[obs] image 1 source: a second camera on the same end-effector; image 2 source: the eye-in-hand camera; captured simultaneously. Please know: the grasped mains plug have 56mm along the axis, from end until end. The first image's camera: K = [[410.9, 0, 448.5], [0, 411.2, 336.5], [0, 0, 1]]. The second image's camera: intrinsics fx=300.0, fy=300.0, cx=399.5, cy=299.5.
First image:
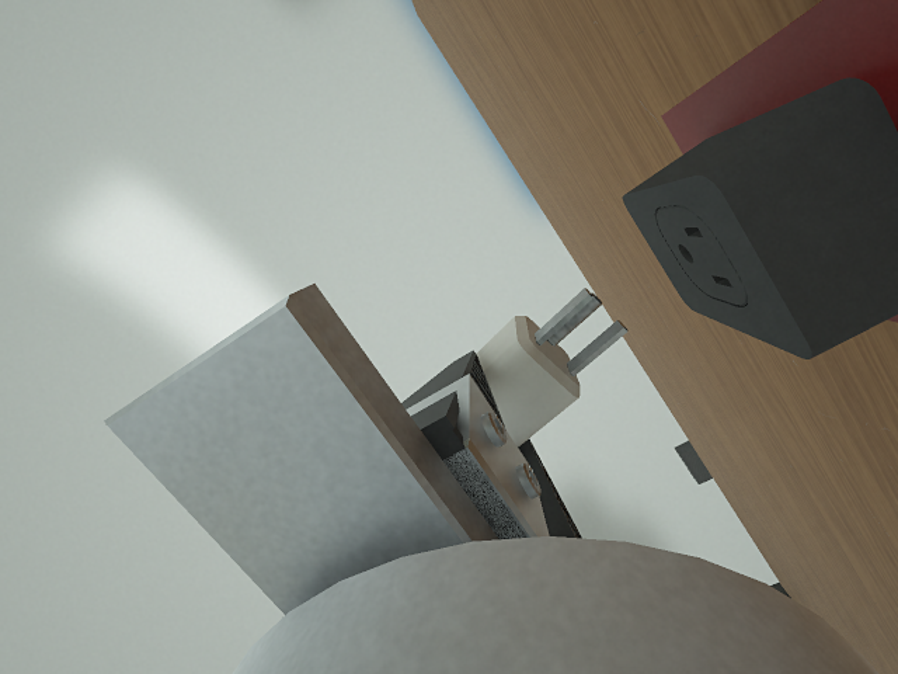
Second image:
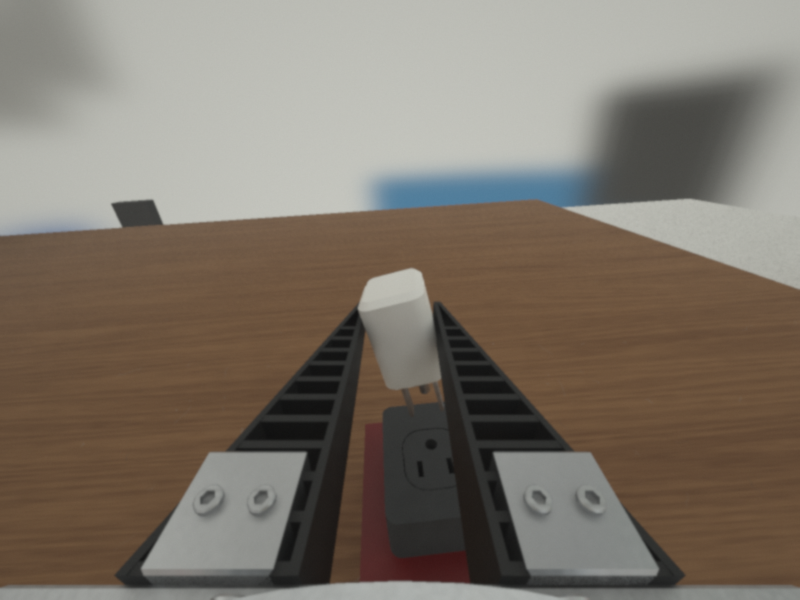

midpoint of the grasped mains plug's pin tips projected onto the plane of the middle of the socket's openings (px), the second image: [427, 434]
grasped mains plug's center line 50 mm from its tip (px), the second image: [394, 299]
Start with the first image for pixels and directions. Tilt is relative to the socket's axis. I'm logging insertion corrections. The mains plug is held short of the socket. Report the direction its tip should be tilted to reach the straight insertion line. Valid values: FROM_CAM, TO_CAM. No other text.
FROM_CAM
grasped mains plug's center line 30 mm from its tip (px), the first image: [521, 374]
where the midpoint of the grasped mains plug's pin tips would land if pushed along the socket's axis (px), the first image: [678, 255]
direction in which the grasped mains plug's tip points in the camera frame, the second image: [0.27, 0.88, 0.39]
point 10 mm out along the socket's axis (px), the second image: [433, 440]
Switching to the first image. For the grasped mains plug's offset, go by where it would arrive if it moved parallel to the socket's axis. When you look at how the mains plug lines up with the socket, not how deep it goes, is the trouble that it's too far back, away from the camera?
Yes
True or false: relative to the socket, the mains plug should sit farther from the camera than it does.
False
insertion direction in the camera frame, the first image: [0.81, -0.54, -0.25]
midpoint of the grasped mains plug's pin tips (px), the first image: [602, 303]
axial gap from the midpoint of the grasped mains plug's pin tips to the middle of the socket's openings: 22 mm
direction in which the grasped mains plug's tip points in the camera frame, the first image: [0.66, -0.67, -0.34]
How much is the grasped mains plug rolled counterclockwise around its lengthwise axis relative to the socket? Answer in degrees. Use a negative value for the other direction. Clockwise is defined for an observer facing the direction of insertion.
-5
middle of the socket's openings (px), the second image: [433, 456]
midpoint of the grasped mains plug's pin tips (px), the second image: [426, 400]
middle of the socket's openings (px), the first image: [696, 255]
